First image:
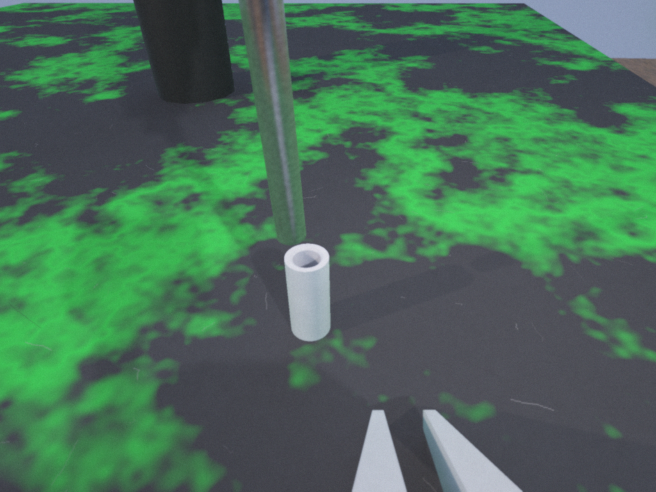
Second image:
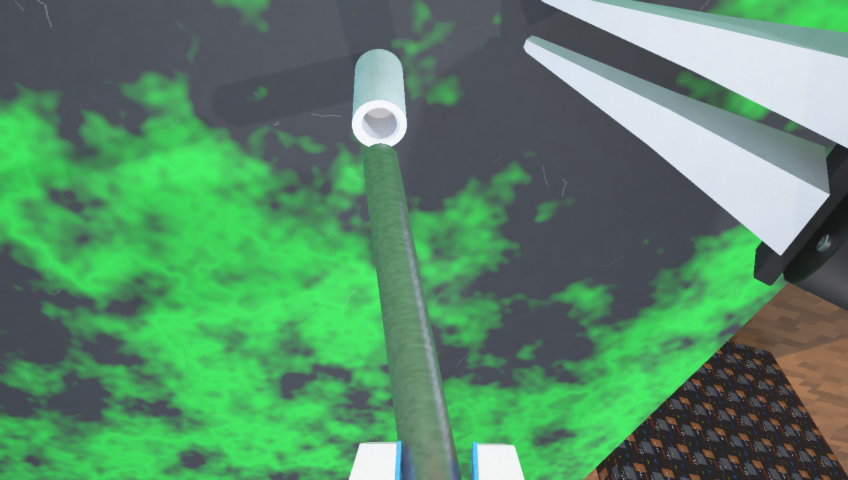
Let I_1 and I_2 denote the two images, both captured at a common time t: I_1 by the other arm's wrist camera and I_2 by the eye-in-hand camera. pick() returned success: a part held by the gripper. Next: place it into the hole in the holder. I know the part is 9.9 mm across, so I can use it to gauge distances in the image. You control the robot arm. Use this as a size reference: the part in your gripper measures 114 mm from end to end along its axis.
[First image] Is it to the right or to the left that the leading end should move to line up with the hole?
right
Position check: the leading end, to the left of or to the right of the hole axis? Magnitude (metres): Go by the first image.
left, 0.0047 m
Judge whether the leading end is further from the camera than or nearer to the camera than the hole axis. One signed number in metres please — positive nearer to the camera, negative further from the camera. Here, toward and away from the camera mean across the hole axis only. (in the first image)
+0.0005
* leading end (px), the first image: [291, 235]
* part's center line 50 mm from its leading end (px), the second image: [400, 285]
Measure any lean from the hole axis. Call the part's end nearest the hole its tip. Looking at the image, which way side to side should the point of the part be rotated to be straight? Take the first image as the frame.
Left
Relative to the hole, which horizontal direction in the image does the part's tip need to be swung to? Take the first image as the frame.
Left
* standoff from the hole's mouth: 0.0103 m
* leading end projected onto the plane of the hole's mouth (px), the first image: [293, 259]
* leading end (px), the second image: [379, 158]
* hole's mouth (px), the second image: [379, 125]
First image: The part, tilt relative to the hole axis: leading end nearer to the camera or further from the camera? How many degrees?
further, 5°
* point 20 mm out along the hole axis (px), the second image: [379, 162]
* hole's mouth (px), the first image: [306, 257]
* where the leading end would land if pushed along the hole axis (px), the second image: [379, 139]
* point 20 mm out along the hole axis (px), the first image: [303, 208]
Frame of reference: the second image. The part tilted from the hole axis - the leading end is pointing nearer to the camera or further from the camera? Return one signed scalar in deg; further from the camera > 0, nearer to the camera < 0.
-2
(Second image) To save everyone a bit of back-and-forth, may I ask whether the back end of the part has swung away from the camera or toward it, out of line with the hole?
Away
